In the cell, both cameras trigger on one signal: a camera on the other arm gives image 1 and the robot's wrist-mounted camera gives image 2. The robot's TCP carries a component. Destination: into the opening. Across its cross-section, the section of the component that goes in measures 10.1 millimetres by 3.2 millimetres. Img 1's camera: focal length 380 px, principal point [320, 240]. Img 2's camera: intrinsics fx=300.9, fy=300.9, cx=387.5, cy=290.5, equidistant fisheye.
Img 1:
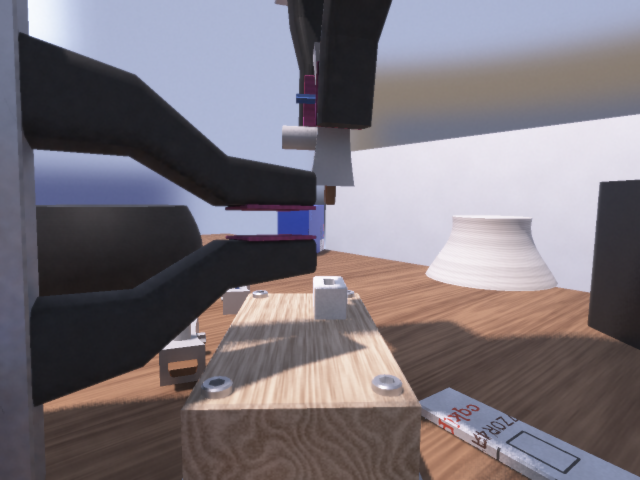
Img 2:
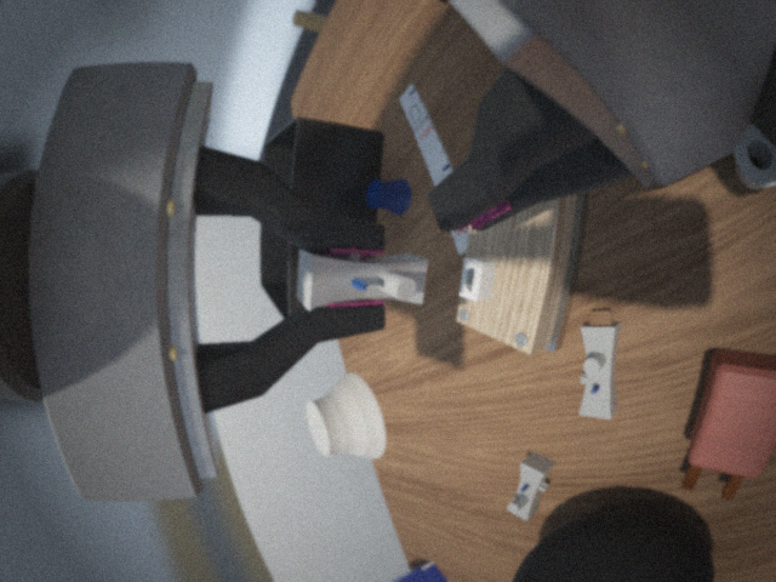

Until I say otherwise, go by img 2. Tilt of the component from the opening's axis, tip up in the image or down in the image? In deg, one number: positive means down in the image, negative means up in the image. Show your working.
Tip at [426, 277]
30 mm back along its center line: [353, 278]
If it were straight, that would be at [354, 283]
The difference has a component of 5.3 px up in the image
At about 3.13 px/mm, that's 5.3 / 3.13 = 1.7 mm
Its rear end leans asin(1.7 / 30) = 3° that way, so its tip points down in the image
So: 3
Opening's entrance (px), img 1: [329, 281]
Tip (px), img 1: [329, 203]
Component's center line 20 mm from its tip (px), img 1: [332, 141]
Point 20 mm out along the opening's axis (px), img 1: [329, 223]
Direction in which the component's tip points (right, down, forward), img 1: [-0.04, 0.99, 0.16]
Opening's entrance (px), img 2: [470, 279]
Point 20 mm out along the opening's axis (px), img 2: [437, 282]
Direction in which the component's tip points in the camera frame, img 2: [0.84, -0.03, 0.54]
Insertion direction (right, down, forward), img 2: [0.83, -0.08, 0.55]
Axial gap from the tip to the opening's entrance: 26.4 mm
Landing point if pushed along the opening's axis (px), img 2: [471, 274]
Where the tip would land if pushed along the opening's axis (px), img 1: [328, 283]
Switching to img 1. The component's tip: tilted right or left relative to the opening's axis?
Left
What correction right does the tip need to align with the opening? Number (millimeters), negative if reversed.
0.2
